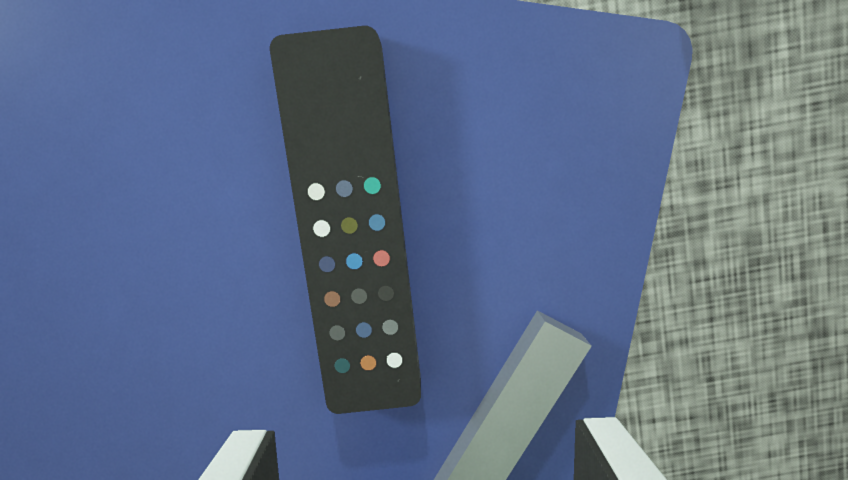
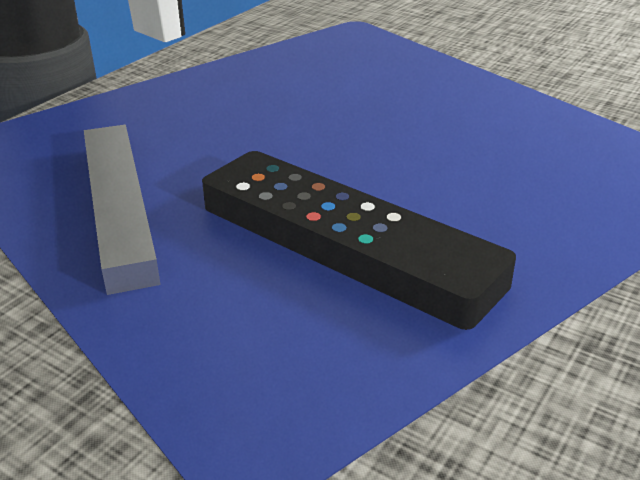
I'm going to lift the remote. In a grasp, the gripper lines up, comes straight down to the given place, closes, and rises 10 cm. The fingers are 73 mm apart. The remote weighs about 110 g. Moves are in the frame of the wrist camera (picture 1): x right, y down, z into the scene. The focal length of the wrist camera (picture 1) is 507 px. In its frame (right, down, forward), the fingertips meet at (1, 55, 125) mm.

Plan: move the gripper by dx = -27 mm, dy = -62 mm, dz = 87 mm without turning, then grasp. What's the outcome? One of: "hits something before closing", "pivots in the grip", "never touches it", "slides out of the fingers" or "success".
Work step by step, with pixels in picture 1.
Open fingertips: (272, 225) and (447, 220)
Their height above the table: 24 mm
Way in: clear.
Between the pads: nothing. They close 6 mm short of it.
Answer: never touches it

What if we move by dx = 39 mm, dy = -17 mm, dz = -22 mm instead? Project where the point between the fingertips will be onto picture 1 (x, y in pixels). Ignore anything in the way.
(618, 425)
